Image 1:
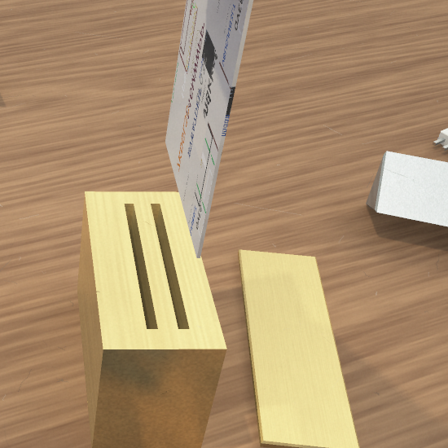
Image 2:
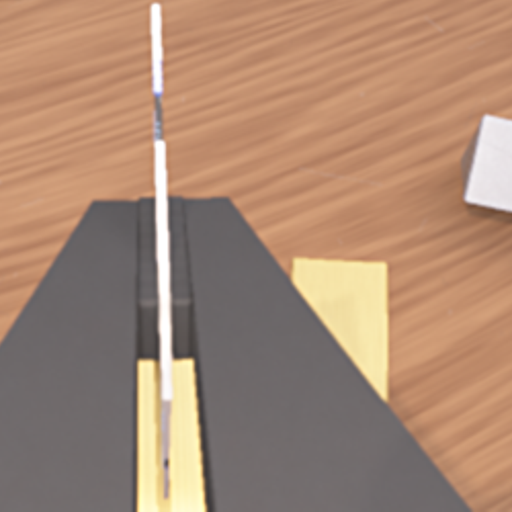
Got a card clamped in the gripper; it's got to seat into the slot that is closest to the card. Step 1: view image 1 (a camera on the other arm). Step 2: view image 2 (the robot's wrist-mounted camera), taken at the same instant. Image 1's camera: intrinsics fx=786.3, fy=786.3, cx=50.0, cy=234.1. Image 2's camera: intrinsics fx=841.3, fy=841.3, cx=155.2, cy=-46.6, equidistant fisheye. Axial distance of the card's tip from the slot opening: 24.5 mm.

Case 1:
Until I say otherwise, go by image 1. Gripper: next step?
It's lined up and straight, so slide it straight in.

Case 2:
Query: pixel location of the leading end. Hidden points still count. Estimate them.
[180, 195]

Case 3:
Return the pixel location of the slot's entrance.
[168, 260]

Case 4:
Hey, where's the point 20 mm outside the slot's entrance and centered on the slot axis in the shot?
[177, 208]

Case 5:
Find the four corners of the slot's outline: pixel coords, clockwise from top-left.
[150, 203], [159, 203], [189, 328], [178, 328]

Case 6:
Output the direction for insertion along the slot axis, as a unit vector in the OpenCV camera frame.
[-0.03, 0.77, 0.64]

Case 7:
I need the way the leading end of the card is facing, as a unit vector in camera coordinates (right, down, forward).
[-0.03, 0.77, 0.64]

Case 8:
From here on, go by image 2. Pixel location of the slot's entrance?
[161, 401]

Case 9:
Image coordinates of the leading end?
[162, 373]

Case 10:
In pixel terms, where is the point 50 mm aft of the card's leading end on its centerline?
[161, 288]

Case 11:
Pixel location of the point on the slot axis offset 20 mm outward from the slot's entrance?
[160, 380]

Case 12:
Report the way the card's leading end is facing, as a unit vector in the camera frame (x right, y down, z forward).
[0.01, 0.70, 0.72]

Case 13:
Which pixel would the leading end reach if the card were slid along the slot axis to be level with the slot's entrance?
[163, 401]

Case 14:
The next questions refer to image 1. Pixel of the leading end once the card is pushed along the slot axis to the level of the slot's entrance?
[169, 260]
